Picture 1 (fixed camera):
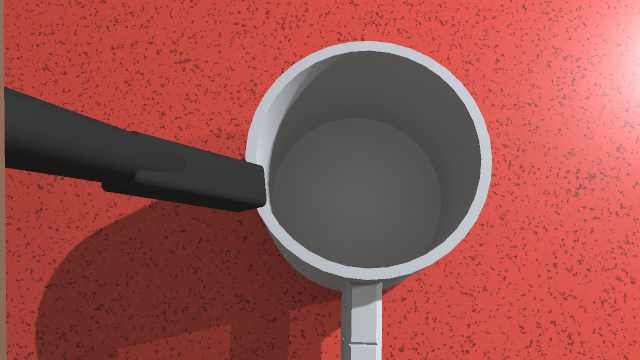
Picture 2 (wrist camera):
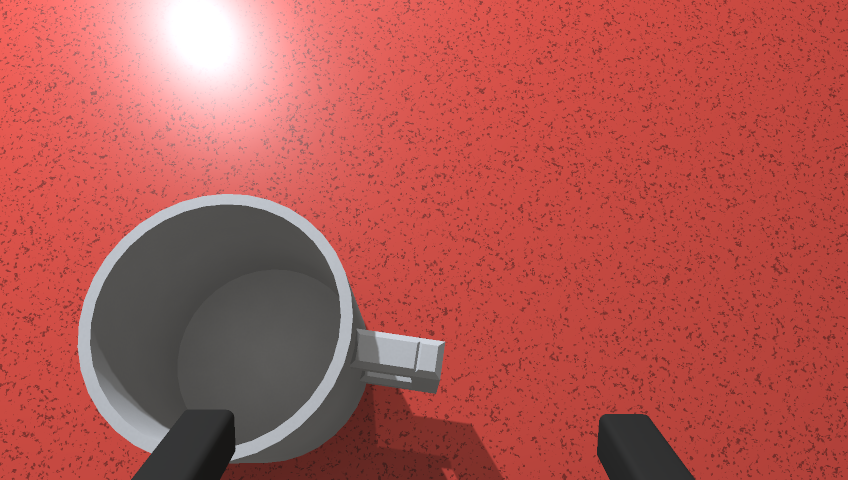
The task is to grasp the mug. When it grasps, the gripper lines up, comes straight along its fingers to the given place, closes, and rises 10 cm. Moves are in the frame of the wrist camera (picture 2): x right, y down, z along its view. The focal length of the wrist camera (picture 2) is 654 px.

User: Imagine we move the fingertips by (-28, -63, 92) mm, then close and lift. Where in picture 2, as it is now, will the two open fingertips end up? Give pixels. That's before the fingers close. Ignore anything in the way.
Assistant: (230, 155) and (436, 158)

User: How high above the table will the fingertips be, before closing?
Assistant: 73 mm

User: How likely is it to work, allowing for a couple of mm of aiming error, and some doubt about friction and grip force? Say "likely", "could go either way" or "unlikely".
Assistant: unlikely
